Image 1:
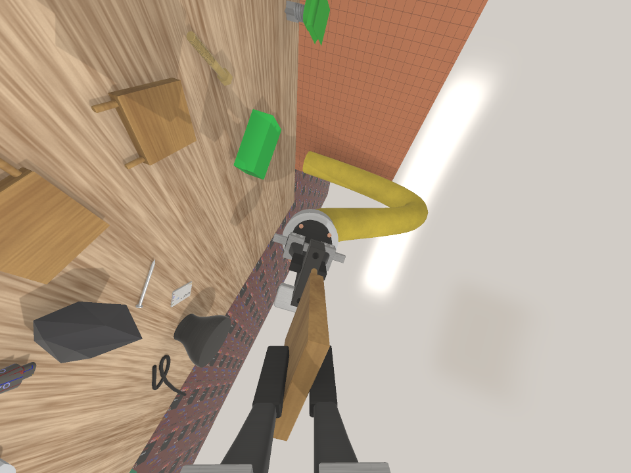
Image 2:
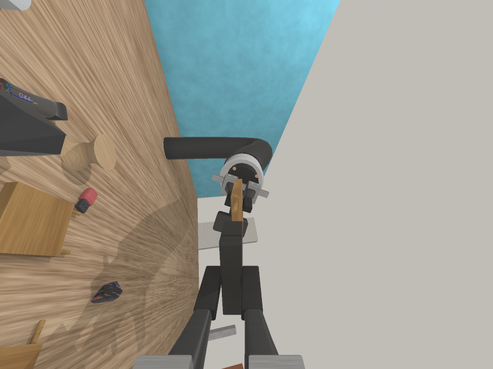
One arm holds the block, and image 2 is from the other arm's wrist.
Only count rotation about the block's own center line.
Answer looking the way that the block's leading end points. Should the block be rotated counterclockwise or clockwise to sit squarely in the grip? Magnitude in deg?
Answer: 20° counterclockwise
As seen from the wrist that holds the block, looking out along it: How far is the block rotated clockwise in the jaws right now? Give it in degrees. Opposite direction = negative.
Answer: 20
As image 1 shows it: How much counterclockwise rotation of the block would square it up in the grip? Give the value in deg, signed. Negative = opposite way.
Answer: 20
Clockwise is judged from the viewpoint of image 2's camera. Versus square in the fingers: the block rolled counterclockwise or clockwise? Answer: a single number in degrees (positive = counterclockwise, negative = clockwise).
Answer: 20
